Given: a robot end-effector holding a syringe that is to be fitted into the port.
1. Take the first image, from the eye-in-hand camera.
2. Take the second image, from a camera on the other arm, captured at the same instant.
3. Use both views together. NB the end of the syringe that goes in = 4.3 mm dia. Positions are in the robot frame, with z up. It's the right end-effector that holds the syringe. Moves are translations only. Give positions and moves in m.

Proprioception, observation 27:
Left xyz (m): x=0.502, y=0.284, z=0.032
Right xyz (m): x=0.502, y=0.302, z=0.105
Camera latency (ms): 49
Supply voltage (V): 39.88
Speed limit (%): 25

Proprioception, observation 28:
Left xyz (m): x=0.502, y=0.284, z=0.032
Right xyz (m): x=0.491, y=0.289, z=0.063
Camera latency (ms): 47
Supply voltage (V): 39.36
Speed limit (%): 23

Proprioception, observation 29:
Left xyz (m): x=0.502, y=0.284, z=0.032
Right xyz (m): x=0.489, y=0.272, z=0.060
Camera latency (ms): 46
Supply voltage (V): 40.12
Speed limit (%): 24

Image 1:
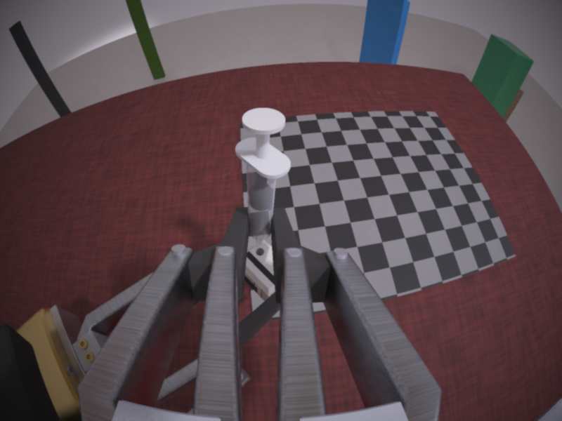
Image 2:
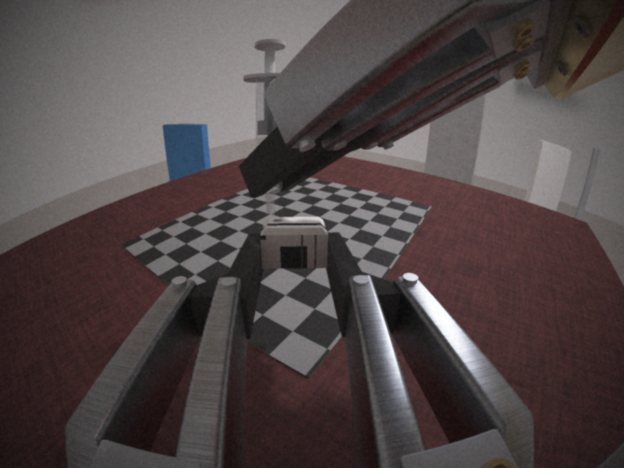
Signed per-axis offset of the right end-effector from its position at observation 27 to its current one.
x=-0.013, y=-0.030, z=-0.045
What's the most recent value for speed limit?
24%
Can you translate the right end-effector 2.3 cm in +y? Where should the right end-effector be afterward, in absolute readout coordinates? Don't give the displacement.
x=0.489, y=0.295, z=0.060
